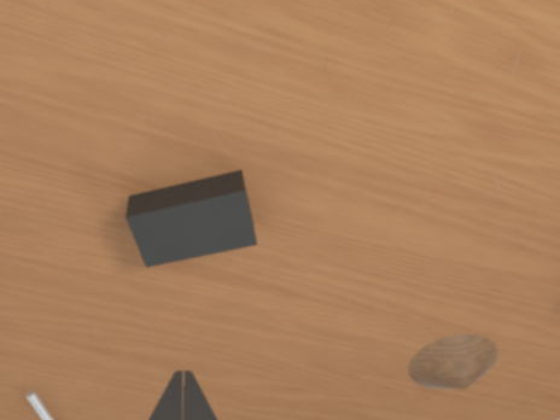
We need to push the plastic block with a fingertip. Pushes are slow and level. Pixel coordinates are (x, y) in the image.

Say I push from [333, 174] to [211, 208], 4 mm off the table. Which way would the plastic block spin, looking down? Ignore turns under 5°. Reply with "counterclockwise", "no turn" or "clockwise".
no turn
